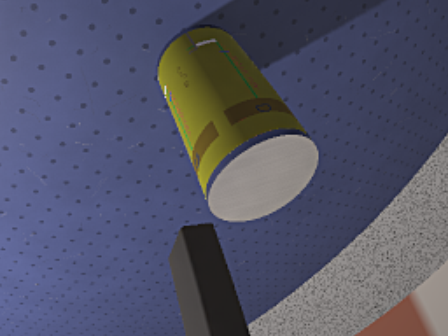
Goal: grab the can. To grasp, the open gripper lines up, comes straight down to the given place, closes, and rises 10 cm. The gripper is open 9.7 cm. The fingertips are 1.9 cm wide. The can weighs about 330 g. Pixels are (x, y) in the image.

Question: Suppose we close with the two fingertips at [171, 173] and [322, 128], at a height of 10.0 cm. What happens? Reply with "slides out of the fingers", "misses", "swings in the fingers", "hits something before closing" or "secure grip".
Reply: secure grip
